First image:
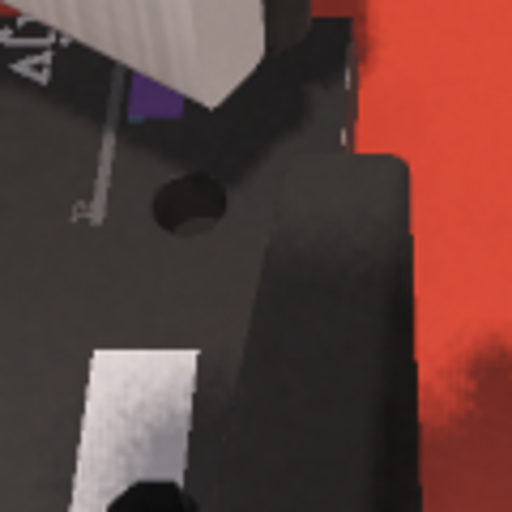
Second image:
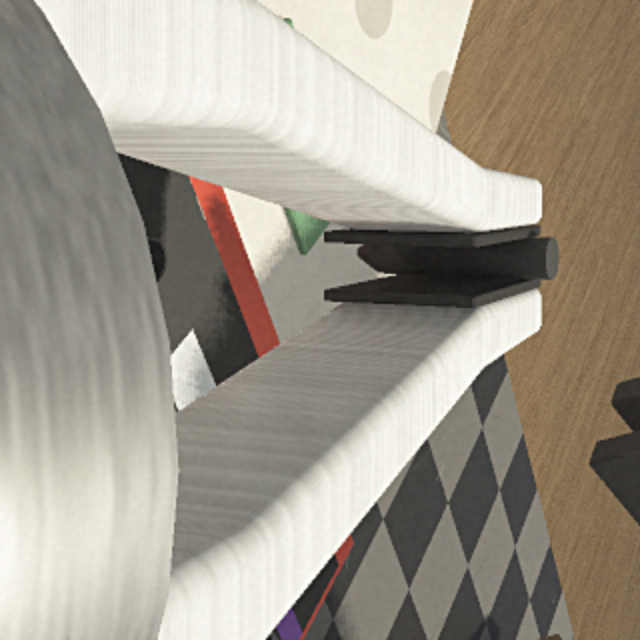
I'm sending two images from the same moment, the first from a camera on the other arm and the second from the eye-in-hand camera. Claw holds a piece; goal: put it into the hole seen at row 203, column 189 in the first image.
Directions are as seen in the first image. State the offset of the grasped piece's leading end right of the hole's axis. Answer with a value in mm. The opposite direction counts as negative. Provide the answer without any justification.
11

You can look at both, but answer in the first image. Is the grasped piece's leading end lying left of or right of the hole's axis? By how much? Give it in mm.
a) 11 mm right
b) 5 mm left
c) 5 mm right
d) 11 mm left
a

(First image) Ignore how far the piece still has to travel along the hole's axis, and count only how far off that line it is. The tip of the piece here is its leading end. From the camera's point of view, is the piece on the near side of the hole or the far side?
The near side.

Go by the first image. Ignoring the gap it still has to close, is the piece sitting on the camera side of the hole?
Yes
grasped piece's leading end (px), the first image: (274, 50)
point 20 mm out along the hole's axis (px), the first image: (158, 85)
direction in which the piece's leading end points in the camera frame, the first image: [-0.03, 0.54, 0.84]
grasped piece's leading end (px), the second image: (359, 252)
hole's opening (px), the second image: (151, 261)
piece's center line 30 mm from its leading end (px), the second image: (527, 257)
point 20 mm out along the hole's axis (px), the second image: (254, 270)
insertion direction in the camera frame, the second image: [-0.94, -0.04, 0.33]
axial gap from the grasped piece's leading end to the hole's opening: 32 mm
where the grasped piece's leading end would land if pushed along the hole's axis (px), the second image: (200, 240)
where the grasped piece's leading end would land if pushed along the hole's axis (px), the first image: (307, 245)

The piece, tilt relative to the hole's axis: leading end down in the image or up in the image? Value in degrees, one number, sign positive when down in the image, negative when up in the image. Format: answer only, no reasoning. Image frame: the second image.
2

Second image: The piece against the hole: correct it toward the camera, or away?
toward the camera

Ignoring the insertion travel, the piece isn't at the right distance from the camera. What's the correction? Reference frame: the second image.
Bring it closer to the camera.
